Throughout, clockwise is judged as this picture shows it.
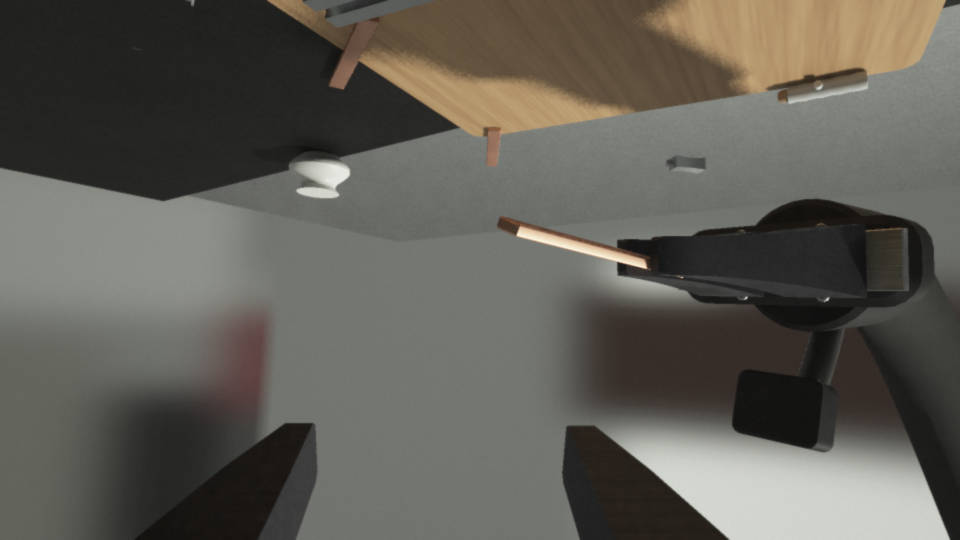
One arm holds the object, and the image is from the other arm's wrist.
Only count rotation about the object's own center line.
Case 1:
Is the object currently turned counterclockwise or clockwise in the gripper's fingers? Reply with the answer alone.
clockwise
